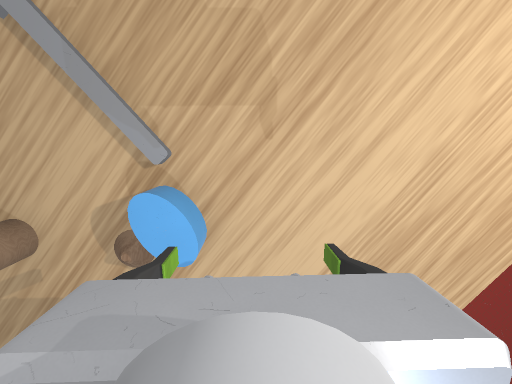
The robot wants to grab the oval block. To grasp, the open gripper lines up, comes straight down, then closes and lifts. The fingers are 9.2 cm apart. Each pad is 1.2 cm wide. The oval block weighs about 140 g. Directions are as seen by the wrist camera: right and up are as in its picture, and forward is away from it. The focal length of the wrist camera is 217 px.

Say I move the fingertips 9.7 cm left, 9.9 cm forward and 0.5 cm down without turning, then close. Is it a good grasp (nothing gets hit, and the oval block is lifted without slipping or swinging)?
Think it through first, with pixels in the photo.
Open fingertips: [121, 232] and [206, 231]
Their height above the table: 2.1 cm
Way in: clear.
The fingers overlap it by 2.2 cm from their tips.
Width at the pads: 5.7 cm
Once gripped, the pads press on it about 15° from head-on.
Weight: about 140 g
Center of mass: [171, 223], 1.0 cm horizontally from the middle of where it's gripped
The pads can hold that.
Answer: Yes.

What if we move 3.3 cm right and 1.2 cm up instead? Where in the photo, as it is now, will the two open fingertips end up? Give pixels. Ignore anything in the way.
[231, 236] and [376, 233]

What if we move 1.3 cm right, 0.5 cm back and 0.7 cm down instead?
[196, 268] and [347, 265]
